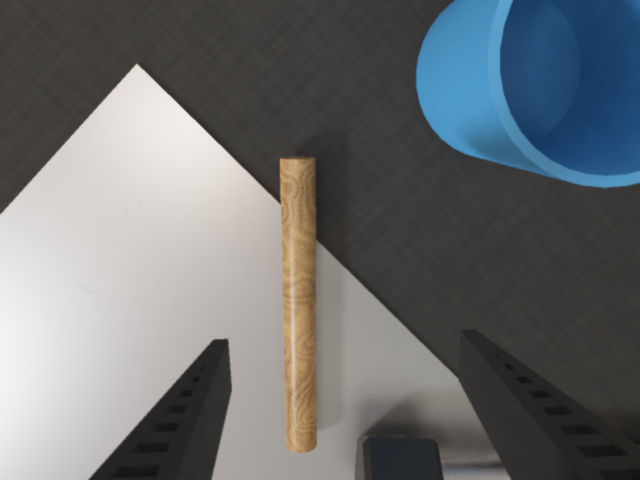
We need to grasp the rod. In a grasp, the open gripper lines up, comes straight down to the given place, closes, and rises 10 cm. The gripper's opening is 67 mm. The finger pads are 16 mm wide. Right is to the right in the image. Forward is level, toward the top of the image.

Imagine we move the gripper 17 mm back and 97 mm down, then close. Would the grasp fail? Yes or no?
Yes
